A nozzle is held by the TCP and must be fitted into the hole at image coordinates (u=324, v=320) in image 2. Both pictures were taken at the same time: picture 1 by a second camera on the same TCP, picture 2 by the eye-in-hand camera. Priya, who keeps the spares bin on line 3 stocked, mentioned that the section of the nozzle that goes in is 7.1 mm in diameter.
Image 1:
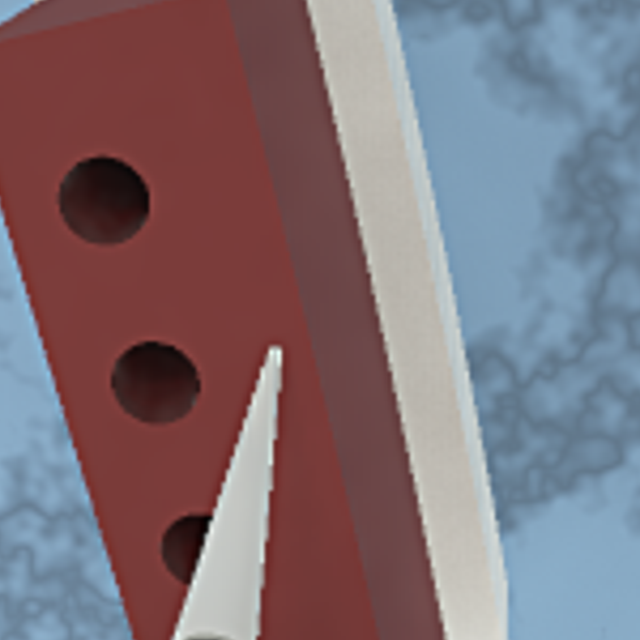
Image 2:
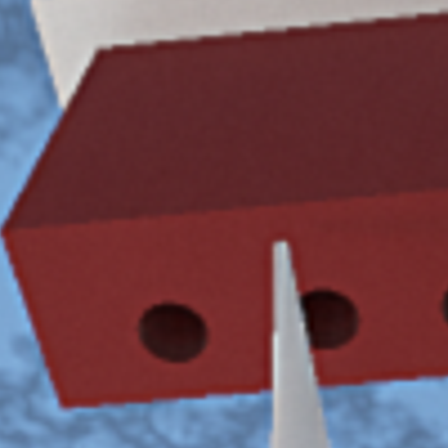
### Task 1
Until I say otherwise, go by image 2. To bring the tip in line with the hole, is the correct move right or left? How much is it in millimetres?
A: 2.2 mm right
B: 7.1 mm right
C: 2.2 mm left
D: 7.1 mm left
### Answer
B
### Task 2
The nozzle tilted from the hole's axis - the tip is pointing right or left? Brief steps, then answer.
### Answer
Tip at (281, 246)
30 mm back along its center line: (293, 374)
If it were straight, that would be at (259, 374)
The difference has a component of 33.8 px right
At about 8.82 px/mm, that's 33.8 / 8.82 = 3.8 mm
Its back end leans asin(3.8 / 30) = 7° that way, so its tip points left
=> Left
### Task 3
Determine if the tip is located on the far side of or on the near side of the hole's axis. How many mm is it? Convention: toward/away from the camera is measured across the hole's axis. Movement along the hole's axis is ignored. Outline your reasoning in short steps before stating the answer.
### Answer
Image 2: tip at (281, 246), hole at (324, 320)
Image 1: tip at (274, 353), hole at (155, 383)
Let g be the gap along the axis, d the offset away from image 2's camera, and s the offset to the right in image 2
s ≈ -7.1 mm
In image 2 it looks -9.0 mm out along the axis: 0.53 g + 0.85 d + 0.03 s = -9.0
In image 1 it looks 10.3 mm across the axis (right is positive): -0.93 d + 0.37 s = 10.3
Solving: g = 5.7 mm, d = -13.9 mm
=> Near side, 13.9 mm
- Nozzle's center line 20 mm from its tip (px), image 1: (254, 451)
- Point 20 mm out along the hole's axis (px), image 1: (121, 457)
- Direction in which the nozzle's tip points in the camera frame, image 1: [0.13, -0.63, 0.76]
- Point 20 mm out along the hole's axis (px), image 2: (315, 401)
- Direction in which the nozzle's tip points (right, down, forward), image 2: [-0.13, -0.64, 0.76]
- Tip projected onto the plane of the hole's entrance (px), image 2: (285, 225)
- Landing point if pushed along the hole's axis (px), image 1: (280, 335)
